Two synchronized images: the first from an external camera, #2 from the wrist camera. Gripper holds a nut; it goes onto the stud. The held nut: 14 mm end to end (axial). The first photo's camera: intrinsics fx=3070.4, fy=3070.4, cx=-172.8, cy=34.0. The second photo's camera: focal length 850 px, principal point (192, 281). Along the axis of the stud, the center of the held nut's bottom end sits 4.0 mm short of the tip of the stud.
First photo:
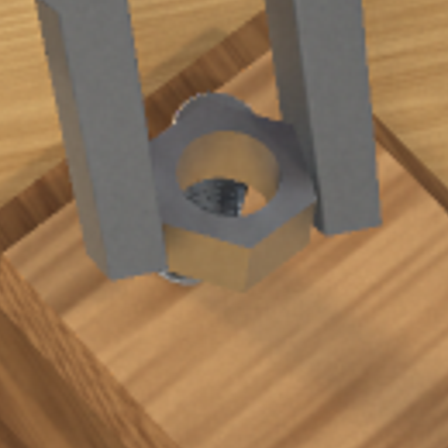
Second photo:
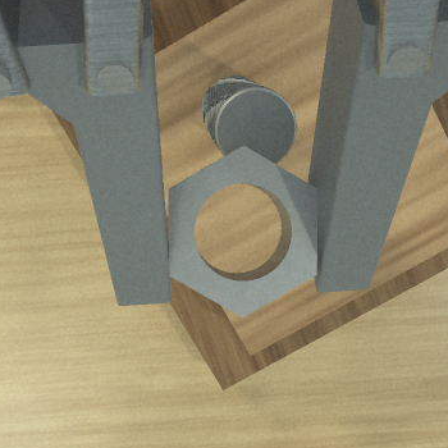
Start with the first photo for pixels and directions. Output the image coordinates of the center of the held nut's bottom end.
(222, 219)
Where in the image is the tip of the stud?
(217, 131)
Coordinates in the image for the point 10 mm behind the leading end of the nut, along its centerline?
(226, 185)
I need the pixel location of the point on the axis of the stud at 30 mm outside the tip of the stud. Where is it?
(240, 49)
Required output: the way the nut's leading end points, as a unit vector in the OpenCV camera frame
[0.03, 0.60, 0.80]
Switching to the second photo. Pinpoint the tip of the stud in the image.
(256, 129)
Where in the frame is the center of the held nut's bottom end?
(236, 228)
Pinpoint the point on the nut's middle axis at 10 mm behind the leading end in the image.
(241, 231)
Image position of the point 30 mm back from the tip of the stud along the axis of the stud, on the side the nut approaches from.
(278, 150)
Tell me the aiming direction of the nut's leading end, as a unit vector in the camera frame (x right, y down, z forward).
[-0.03, -0.11, 0.99]
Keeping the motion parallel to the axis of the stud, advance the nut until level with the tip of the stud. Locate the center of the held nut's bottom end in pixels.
(234, 223)
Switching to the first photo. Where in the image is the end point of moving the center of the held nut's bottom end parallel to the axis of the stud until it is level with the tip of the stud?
(219, 229)
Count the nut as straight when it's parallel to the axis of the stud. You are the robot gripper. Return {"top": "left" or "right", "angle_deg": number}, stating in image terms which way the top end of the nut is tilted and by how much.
{"top": "left", "angle_deg": 5}
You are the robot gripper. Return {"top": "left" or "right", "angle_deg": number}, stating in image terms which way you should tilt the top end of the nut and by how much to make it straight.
{"top": "right", "angle_deg": 5}
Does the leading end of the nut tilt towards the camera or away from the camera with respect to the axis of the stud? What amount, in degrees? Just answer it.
8° towards
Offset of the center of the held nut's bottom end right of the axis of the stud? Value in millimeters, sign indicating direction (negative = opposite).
4.8
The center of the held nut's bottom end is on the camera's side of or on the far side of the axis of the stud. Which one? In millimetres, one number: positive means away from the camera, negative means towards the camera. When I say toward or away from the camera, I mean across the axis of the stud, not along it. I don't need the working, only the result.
-17.6
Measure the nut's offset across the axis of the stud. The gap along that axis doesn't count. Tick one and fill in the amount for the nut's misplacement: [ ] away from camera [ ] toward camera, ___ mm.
Toward camera, 17.6 mm
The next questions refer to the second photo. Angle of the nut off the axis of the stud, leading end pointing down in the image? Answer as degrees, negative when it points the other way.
9
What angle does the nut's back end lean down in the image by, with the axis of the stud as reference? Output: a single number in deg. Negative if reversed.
-9
